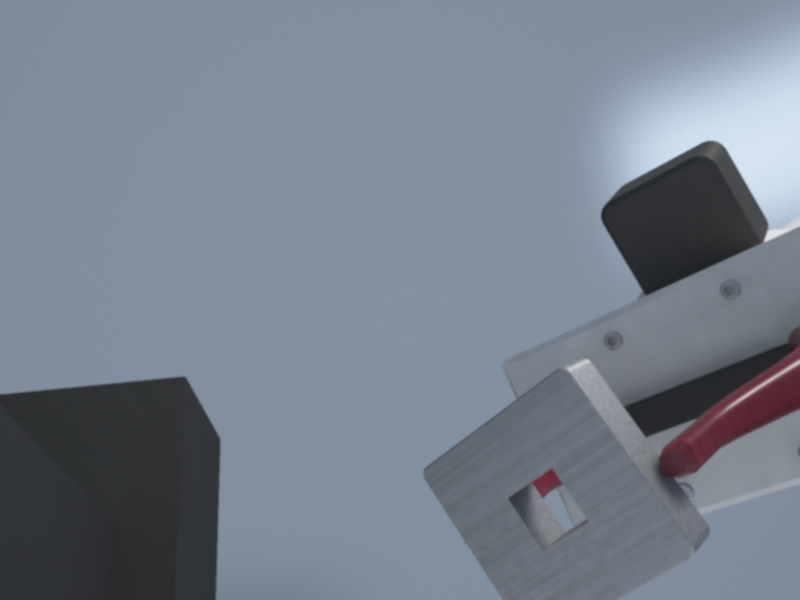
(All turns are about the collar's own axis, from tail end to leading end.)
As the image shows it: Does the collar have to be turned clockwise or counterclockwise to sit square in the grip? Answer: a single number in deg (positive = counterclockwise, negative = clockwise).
-12

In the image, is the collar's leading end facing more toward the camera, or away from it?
toward
